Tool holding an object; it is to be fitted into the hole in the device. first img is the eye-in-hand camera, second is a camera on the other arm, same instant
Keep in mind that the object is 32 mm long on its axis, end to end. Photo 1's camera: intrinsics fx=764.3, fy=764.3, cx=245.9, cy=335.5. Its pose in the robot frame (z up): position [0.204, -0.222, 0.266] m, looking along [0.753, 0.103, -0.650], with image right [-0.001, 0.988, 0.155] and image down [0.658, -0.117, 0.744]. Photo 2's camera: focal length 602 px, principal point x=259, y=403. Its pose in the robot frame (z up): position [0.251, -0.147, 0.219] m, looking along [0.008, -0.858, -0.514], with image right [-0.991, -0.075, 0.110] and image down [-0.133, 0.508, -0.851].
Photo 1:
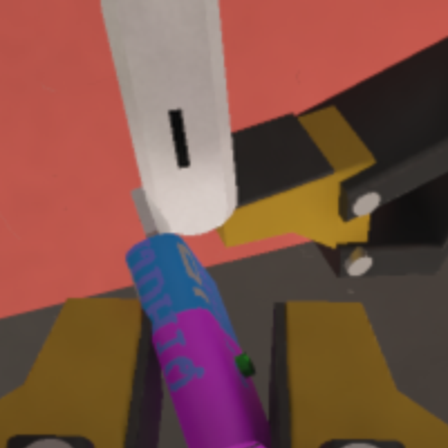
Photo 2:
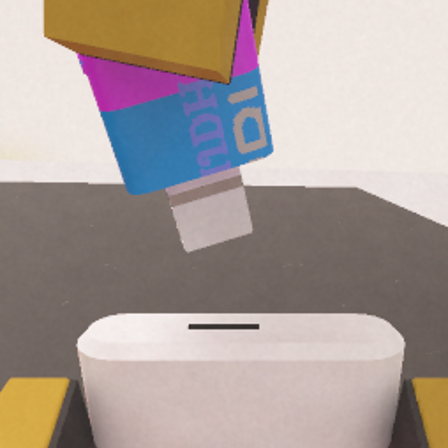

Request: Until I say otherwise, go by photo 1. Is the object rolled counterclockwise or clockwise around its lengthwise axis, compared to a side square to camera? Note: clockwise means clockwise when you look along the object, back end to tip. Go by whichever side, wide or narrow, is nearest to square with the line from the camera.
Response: Counterclockwise
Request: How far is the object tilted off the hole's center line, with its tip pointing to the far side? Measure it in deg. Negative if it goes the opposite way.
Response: -11.0
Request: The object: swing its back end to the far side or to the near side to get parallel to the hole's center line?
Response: Near side
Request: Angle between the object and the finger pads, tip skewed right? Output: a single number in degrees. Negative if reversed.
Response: -20.2
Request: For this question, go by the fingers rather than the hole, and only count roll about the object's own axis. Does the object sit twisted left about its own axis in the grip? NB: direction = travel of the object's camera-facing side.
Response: Yes
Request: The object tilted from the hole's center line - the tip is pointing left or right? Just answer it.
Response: Left
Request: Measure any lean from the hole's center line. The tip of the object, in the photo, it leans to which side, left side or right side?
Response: left
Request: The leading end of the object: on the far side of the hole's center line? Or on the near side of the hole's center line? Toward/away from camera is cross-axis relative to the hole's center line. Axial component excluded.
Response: Far side
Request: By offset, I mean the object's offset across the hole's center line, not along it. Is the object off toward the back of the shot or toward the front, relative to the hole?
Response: Toward the back
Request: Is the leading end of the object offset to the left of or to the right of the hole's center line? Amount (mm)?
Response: Left, 5 mm
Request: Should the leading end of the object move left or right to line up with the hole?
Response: Right
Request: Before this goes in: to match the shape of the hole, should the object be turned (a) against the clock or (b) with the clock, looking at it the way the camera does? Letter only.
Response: b
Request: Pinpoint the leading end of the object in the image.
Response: x=149, y=206
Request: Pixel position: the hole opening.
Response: x=179, y=139
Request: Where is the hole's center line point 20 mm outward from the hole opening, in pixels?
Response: x=202, y=265
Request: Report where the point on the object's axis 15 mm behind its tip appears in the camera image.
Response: x=190, y=319
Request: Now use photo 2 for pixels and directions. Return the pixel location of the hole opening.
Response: x=223, y=326
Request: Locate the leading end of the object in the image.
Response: x=218, y=240
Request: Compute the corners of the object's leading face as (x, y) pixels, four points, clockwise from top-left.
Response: x=185, y=248, x=249, y=228, x=251, y=232, x=187, y=252
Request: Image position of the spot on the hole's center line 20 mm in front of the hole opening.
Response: x=218, y=158
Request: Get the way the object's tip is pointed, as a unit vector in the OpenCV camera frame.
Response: [0.19, 0.74, 0.65]
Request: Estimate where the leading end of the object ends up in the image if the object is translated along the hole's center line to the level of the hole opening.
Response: x=221, y=312
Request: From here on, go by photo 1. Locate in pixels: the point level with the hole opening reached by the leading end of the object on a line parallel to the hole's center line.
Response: x=142, y=149
